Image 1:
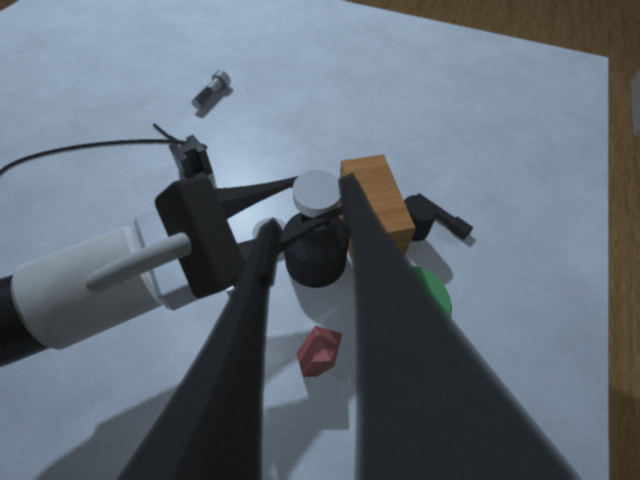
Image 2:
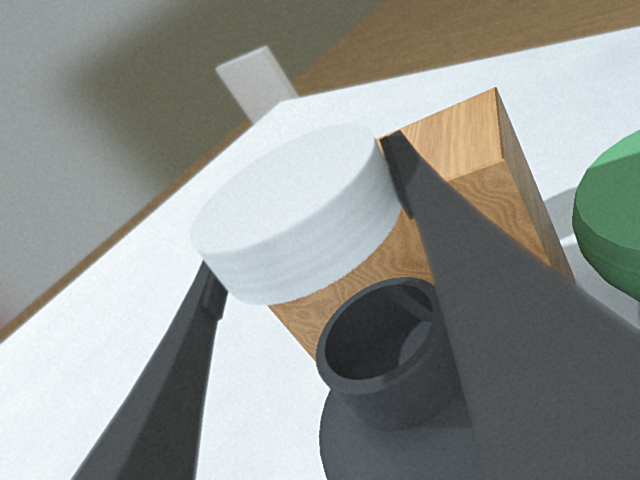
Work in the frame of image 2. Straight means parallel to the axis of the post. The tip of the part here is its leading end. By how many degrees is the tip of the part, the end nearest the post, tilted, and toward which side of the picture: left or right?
3° to the left

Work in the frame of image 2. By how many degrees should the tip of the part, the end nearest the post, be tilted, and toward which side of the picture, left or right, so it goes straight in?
3° to the right
